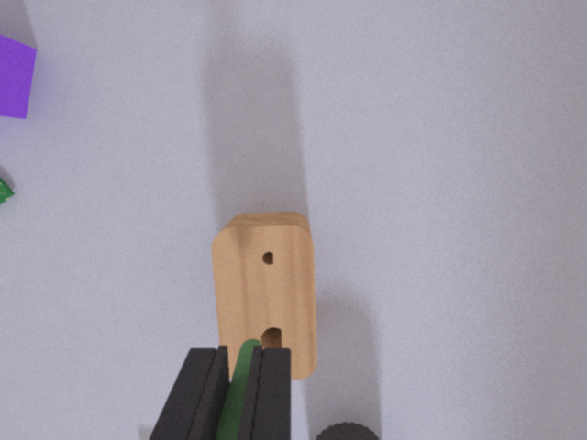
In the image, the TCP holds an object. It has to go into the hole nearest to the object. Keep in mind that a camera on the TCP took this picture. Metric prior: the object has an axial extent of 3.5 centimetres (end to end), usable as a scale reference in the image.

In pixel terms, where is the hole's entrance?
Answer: (273, 339)

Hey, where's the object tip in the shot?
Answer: (253, 350)

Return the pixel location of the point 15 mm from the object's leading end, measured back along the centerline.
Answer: (245, 386)

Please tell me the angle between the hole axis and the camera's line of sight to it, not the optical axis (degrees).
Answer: 30

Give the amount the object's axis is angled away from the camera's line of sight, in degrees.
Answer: 33

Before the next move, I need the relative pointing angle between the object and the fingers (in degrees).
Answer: 5

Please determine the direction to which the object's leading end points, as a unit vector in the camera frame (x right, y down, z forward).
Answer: [0.00, -0.19, 0.98]

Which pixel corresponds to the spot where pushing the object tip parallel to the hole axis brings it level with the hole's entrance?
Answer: (258, 328)

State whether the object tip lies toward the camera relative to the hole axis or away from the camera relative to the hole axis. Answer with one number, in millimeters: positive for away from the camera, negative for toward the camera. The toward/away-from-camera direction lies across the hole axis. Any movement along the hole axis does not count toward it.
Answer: -3.1

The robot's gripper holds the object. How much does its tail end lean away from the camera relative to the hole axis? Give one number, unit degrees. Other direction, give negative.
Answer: 0
